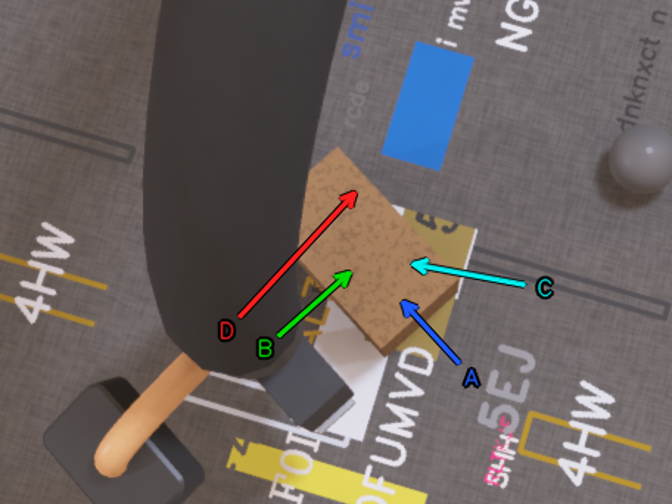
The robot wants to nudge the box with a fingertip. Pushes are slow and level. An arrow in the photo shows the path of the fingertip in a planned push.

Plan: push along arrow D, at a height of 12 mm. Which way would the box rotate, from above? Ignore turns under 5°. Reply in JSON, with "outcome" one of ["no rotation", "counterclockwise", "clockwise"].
{"outcome": "clockwise"}
